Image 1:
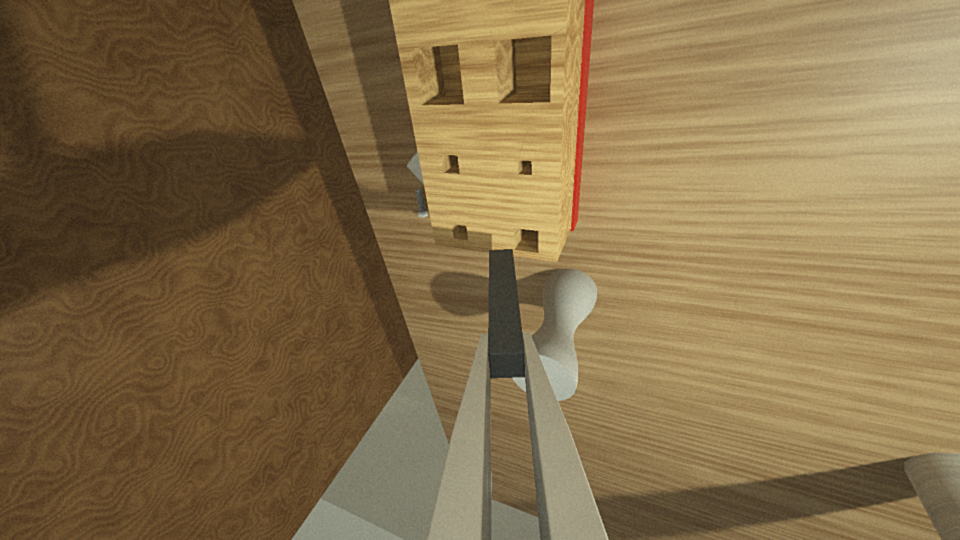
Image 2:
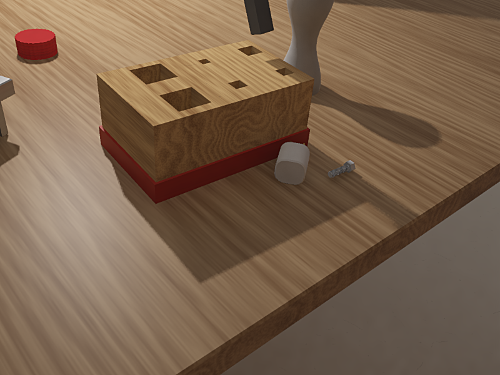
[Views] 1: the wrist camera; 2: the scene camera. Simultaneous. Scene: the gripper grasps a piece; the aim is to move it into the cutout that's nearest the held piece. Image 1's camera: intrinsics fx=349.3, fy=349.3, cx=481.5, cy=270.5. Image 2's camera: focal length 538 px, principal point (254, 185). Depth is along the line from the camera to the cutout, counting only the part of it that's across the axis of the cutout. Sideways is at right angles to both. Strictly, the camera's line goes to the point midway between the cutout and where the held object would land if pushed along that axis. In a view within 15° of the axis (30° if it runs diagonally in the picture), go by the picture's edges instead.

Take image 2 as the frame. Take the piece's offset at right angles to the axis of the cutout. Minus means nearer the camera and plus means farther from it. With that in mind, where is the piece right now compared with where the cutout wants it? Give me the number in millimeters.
-6.0 mm
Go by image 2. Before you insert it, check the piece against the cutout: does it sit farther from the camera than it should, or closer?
Closer
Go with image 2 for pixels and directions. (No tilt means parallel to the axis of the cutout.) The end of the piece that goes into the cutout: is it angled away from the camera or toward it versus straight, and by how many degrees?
Toward the camera, 14°
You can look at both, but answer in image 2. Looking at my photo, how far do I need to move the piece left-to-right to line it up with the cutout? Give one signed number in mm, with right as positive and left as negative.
-10.4 mm
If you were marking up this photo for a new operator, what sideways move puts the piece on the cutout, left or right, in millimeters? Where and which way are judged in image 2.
Left, 10.4 mm
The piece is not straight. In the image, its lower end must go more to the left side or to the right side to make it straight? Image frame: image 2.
left
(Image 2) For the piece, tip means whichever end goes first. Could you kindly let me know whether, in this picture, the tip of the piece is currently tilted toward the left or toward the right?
The tip is tilted toward the right.
